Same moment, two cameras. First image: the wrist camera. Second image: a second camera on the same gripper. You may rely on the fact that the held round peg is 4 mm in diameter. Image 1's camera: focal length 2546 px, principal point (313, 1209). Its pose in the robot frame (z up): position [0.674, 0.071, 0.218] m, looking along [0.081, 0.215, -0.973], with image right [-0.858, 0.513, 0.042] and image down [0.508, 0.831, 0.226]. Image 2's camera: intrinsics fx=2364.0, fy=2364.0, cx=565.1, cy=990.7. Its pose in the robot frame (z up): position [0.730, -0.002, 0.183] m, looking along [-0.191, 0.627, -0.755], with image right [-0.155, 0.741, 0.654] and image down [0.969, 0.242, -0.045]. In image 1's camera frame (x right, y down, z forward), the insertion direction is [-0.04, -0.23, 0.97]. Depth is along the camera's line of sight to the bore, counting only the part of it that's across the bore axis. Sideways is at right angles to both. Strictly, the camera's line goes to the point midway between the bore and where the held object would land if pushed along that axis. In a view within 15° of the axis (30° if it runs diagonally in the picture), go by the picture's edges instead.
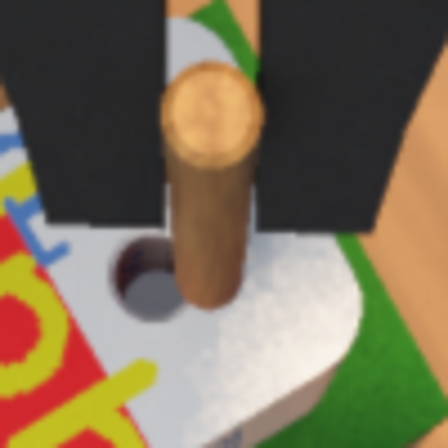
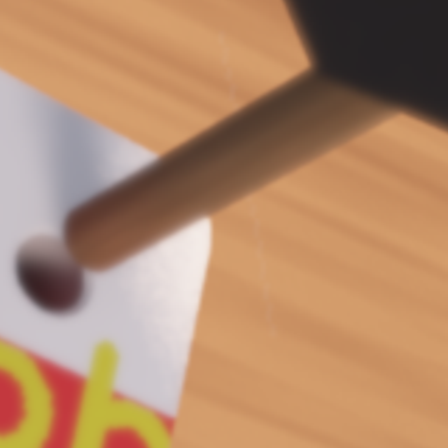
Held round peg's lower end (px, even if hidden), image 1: (209, 275)
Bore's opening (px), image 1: (153, 274)
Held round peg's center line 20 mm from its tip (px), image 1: (209, 224)
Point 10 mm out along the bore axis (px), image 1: (150, 251)
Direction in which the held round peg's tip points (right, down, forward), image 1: [-0.04, -0.23, 0.97]
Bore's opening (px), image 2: (53, 271)
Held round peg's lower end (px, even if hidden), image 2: (88, 240)
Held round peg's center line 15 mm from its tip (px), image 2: (224, 163)
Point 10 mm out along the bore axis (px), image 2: (140, 222)
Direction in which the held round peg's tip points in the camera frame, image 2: [-0.65, 0.04, 0.76]
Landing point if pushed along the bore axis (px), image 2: (87, 241)
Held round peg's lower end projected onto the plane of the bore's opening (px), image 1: (209, 275)
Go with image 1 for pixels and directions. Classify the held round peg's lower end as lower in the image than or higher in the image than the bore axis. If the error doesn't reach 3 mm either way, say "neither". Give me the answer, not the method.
neither
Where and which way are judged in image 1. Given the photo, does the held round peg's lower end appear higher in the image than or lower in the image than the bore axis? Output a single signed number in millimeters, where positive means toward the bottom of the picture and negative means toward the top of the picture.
0.0
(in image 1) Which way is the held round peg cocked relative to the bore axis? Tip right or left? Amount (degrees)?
0 degrees
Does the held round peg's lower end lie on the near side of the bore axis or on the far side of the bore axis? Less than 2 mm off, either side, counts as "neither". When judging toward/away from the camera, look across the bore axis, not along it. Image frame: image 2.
Far side
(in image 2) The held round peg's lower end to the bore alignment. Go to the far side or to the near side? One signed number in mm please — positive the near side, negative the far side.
3.2
